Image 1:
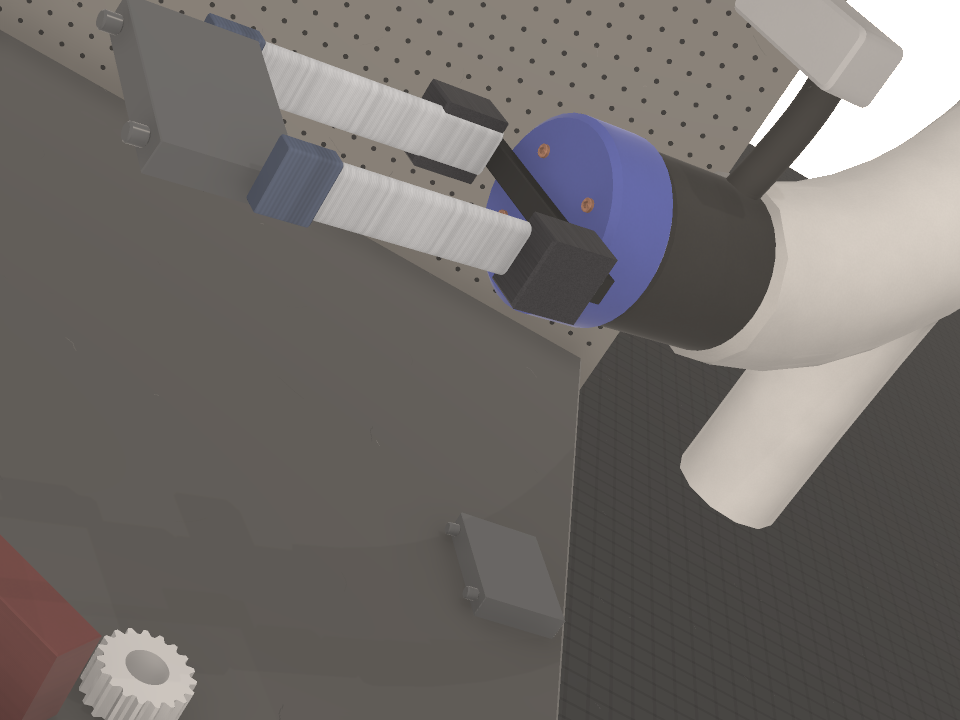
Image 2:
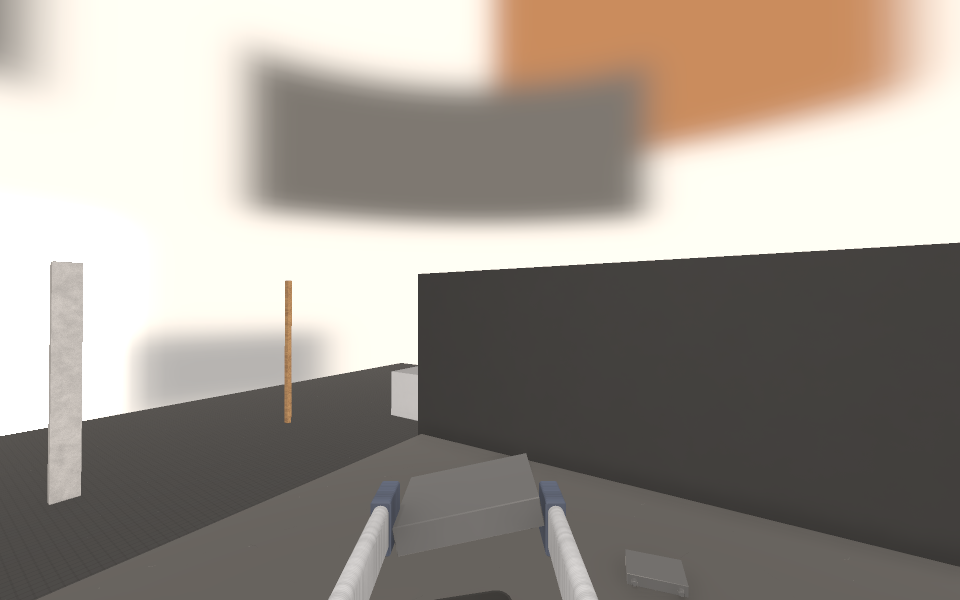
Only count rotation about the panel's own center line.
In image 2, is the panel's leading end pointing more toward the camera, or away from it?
away

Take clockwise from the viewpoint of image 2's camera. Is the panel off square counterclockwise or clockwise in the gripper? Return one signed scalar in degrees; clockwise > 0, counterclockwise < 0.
-11.9

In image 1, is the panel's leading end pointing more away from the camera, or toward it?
toward

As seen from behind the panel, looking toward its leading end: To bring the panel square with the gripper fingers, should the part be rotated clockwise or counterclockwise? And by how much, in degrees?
clockwise, 11.9°

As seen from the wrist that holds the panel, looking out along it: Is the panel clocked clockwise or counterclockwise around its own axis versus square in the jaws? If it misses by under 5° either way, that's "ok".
counterclockwise
